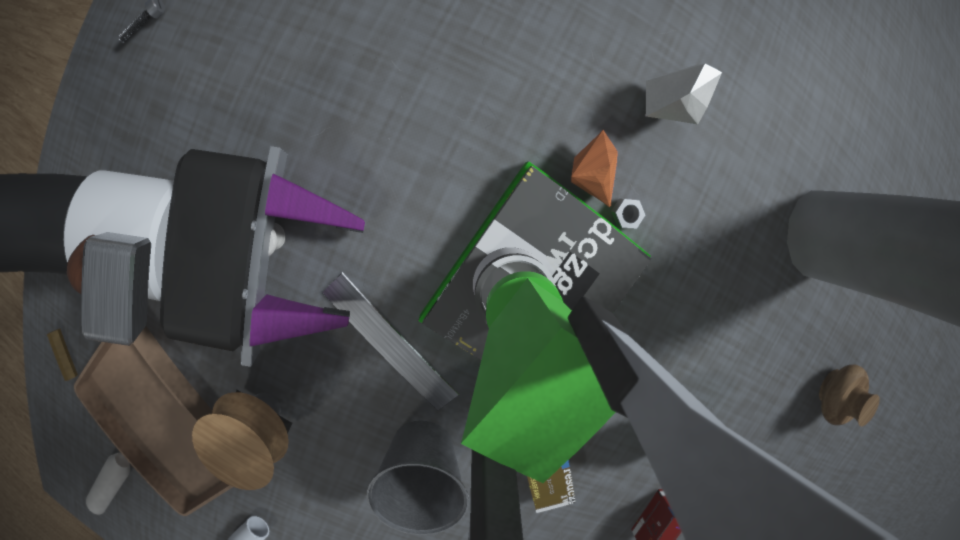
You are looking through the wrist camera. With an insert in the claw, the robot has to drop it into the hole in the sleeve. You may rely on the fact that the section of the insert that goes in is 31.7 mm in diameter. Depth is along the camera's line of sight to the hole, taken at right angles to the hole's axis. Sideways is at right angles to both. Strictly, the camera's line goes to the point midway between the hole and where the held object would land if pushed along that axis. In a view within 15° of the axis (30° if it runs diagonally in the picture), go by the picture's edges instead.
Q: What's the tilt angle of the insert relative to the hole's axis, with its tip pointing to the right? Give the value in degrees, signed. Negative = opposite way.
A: 5

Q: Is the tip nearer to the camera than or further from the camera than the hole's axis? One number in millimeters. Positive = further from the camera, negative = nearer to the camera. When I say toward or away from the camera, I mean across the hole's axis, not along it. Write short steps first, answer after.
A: Tip at [522, 303], hole at [516, 295]
Gap along the axis ≈ 19.3 mm
Pushed straight in, it lands at [516, 291]
Its miss has a component of 3.8 px nearer to the camera
Scale that way ≈ 2.02 px/mm
Offset = 3.8 / 2.02 = 1.9 mm
So: -1.9

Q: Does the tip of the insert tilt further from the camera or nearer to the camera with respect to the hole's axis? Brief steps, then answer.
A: If it were straight, the insert would be seen about 19° from end-on
It's seen about 22° from end-on
Its back end leans 22 - 19 = 3° further from the camera, so its tip points nearer to the camera
So: Nearer

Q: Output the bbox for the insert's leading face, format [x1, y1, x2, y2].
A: [491, 273, 553, 331]

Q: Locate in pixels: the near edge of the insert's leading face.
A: [508, 277]

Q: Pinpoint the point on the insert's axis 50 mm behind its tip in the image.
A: [537, 360]

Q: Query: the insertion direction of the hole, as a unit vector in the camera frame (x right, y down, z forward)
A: [-0.06, -0.21, 0.98]

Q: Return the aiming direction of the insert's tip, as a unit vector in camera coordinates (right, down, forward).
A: [0.00, -0.29, 0.96]

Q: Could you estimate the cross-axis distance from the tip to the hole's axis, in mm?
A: 2.1 mm
